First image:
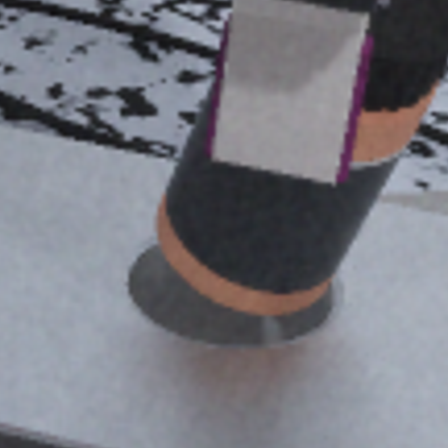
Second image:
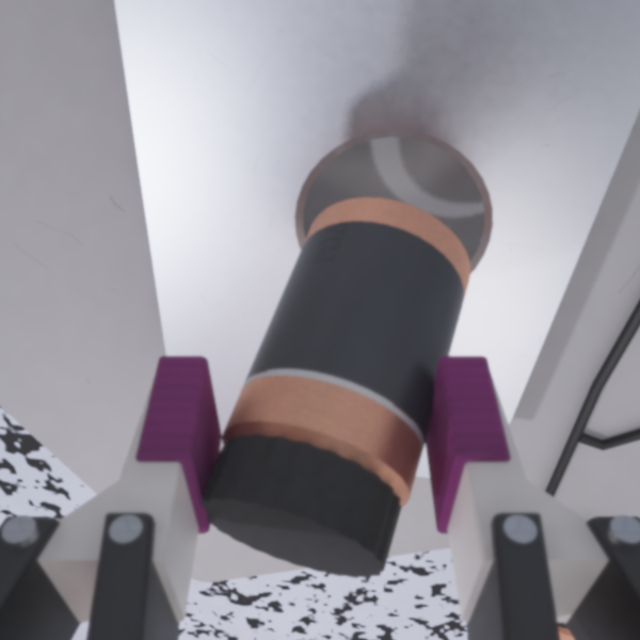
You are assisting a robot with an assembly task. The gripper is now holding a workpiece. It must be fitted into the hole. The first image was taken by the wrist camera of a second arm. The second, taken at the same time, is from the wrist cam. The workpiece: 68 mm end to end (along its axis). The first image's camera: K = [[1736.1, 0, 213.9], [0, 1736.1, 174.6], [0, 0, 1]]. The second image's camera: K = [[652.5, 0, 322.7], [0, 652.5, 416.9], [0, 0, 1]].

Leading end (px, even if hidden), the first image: (242,247)
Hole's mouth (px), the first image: (231,282)
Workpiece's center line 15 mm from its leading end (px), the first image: (267,196)
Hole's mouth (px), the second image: (391,228)
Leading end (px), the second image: (389,255)
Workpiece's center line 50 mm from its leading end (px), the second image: (320,453)
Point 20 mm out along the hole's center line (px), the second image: (387,279)
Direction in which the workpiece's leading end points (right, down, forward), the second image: [0.31, -0.86, 0.42]
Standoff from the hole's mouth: 8.7 mm
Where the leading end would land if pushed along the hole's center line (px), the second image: (391,234)
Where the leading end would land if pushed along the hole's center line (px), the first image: (238,284)

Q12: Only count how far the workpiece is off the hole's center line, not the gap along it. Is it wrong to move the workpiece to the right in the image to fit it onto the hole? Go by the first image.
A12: Yes

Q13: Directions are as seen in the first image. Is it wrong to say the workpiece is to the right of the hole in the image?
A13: No

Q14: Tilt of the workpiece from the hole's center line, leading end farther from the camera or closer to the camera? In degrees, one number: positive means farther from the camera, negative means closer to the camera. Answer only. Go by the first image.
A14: +14.1

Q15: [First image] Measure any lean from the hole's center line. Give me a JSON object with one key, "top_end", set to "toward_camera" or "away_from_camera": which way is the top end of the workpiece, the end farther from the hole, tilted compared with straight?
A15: {"top_end": "toward_camera"}

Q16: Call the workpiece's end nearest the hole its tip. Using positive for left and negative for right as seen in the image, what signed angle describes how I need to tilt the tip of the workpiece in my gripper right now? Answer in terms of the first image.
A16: -14.6°

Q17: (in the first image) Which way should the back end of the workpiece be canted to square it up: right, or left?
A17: It should be canted left.

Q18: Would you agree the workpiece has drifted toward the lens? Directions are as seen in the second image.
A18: No

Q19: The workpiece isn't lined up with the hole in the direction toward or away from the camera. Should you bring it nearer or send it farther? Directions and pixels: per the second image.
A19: Nearer
